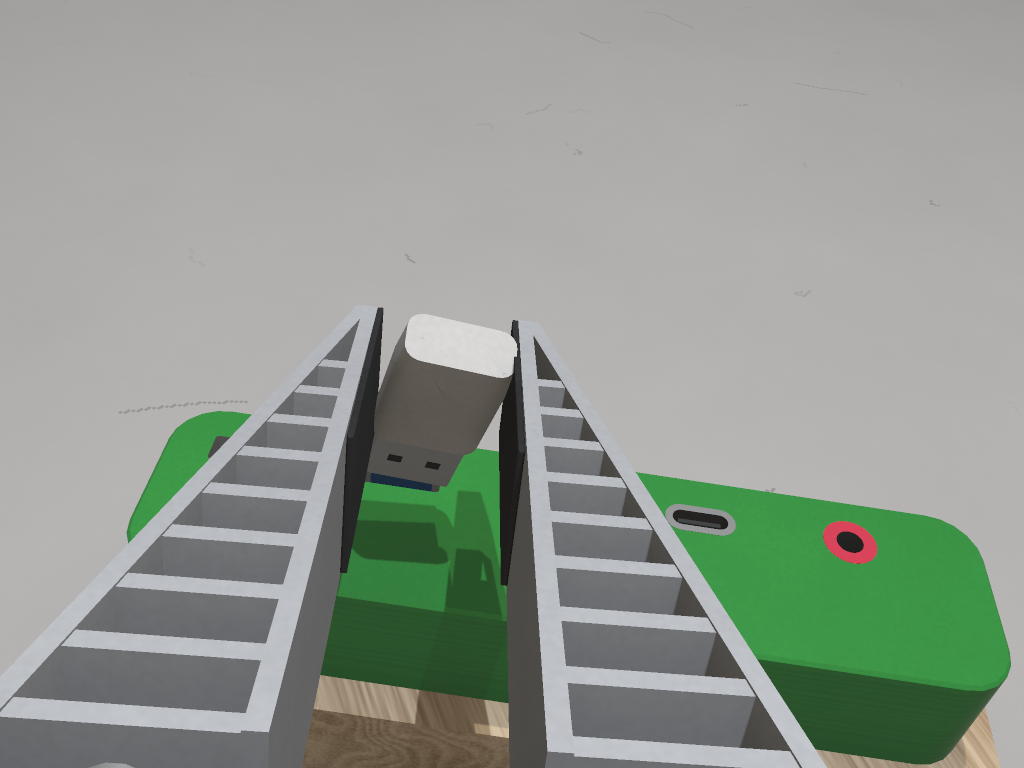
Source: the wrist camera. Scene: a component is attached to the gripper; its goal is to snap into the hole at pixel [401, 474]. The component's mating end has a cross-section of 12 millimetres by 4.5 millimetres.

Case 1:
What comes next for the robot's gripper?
Swing the component's back end 10 degrees left and 16 degrees away from the camera, pivoting on its tip. Turn it 5 degrees clockwise, as seen from its back end. Move the component 1 mm left and 9 mm away from the camera. Then slide it straight in.
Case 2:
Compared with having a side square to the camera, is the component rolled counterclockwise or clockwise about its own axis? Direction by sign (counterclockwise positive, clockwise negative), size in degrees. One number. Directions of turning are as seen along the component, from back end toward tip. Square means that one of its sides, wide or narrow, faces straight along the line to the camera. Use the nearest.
+15
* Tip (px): [407, 465]
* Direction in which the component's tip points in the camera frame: [-0.28, 0.50, 0.82]
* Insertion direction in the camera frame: [-0.11, 0.74, 0.67]
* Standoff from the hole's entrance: 12 mm
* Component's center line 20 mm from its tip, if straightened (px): [414, 359]
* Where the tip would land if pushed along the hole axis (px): [403, 521]
